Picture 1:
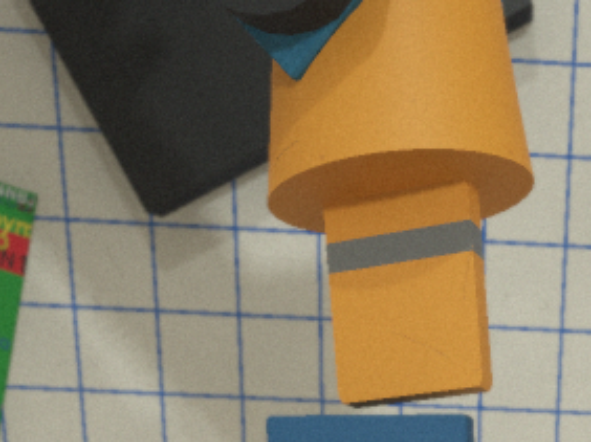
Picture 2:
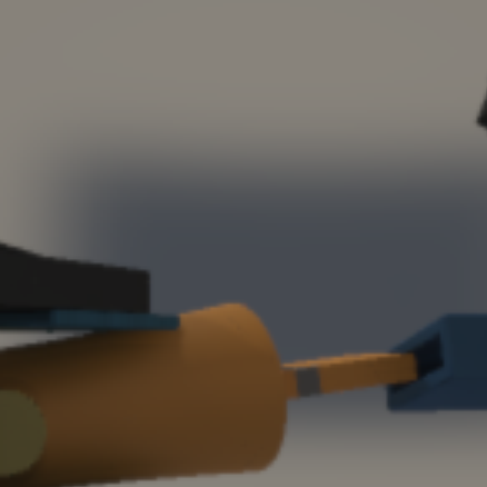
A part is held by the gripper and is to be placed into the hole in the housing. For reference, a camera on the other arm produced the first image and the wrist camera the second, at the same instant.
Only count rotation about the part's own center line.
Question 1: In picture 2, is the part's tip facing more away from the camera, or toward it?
Away
